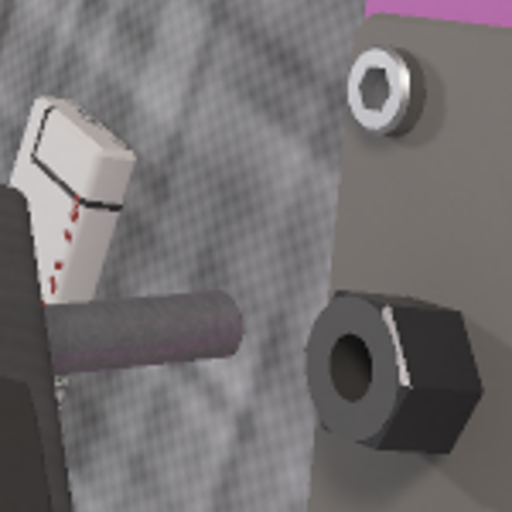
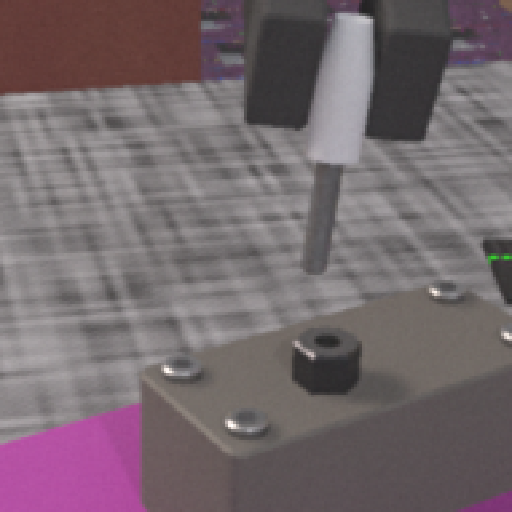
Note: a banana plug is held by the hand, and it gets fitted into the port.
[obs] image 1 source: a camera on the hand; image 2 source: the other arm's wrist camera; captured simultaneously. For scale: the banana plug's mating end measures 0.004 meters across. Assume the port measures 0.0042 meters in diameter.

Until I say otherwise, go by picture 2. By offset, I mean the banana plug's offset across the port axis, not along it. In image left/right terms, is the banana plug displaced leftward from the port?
Yes
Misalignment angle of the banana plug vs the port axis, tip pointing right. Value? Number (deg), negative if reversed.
-5.9
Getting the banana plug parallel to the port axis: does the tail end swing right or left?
Left
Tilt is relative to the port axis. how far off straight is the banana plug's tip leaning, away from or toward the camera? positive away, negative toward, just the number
-5.3°
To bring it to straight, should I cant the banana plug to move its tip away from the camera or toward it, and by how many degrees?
Tip away from the camera, 5.3°
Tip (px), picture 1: (229, 322)
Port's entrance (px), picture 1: (351, 367)
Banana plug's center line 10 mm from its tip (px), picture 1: (100, 335)
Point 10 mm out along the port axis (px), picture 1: (232, 358)
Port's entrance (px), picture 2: (327, 341)
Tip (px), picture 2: (312, 271)
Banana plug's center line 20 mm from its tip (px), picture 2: (333, 142)
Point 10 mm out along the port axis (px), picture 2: (331, 282)
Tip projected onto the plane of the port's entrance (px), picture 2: (309, 341)
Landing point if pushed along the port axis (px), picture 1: (370, 335)
